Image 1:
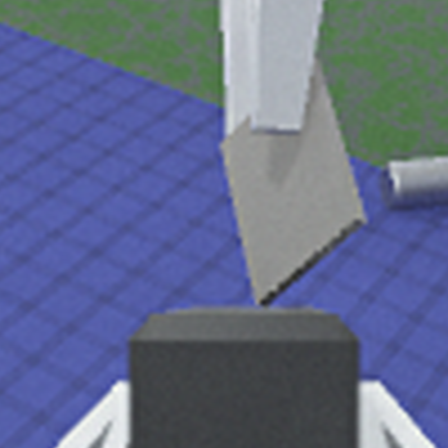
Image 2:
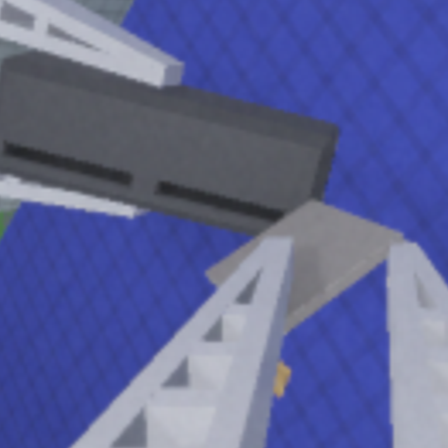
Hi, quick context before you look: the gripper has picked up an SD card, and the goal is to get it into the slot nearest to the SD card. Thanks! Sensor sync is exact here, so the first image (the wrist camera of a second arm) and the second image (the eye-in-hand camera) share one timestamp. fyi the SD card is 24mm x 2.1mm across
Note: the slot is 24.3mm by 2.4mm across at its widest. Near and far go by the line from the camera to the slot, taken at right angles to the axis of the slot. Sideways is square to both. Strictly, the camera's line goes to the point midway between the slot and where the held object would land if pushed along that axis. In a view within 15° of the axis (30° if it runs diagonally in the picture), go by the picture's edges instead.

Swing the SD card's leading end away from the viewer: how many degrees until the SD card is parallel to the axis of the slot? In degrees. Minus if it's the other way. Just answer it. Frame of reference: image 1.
30
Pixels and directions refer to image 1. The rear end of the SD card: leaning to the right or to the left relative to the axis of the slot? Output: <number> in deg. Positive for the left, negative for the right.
12
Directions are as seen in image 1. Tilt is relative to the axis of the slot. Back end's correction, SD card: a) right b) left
a
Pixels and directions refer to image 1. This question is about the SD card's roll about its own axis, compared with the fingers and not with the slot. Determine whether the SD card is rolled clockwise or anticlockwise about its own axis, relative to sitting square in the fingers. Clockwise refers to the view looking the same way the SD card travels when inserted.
anticlockwise
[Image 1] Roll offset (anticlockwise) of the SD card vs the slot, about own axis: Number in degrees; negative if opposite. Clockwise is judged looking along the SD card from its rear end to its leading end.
40
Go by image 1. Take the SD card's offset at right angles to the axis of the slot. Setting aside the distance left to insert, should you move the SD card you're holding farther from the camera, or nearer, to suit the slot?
Nearer
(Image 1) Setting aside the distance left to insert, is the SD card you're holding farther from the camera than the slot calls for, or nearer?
Farther
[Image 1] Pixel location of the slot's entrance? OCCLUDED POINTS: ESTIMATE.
(292, 308)
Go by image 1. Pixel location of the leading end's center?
(309, 265)
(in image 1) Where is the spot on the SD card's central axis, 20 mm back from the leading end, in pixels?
(282, 159)
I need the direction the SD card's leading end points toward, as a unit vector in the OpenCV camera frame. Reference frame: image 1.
[0.19, 0.81, -0.55]
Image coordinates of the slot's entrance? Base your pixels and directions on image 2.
(220, 203)
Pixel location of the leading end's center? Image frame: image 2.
(262, 239)
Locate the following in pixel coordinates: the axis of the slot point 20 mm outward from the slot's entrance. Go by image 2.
(196, 236)
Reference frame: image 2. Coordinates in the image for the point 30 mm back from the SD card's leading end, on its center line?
(339, 279)
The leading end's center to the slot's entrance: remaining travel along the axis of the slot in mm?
6 mm
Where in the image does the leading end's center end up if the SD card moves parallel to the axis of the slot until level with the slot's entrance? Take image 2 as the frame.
(267, 228)
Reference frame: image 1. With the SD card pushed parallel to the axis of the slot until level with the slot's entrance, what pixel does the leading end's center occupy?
(309, 308)
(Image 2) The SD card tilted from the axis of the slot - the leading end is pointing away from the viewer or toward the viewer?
away
